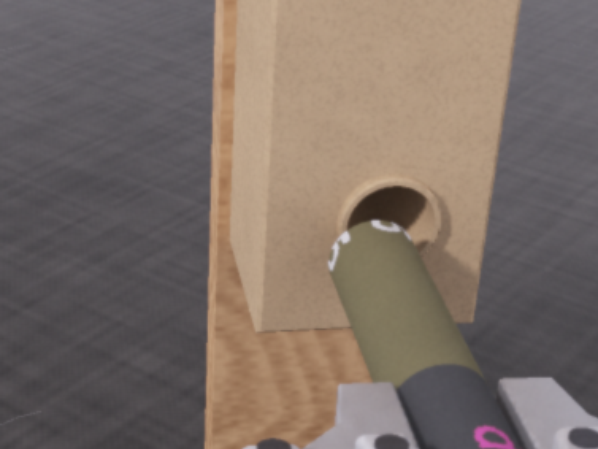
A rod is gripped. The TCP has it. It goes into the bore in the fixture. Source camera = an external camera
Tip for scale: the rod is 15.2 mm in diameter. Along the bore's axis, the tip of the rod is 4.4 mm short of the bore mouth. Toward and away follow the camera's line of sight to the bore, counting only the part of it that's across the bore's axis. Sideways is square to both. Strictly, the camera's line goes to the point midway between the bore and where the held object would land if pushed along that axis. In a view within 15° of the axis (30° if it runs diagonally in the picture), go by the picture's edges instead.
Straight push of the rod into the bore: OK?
Not yet. Move the rod 5 mm right and 2 mm towards the camera. Then guide it straight in.
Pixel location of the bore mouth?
(390, 226)
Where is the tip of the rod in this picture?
(371, 259)
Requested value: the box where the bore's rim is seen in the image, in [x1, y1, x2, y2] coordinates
[346, 185, 435, 265]
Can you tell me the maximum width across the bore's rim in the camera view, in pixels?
91 px
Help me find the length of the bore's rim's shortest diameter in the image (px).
77 px
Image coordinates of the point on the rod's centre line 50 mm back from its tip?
(451, 432)
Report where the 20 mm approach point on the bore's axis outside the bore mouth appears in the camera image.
(419, 284)
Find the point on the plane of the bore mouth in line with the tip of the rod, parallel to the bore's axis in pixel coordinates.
(366, 247)
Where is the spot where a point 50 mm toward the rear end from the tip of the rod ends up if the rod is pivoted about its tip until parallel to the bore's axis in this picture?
(451, 432)
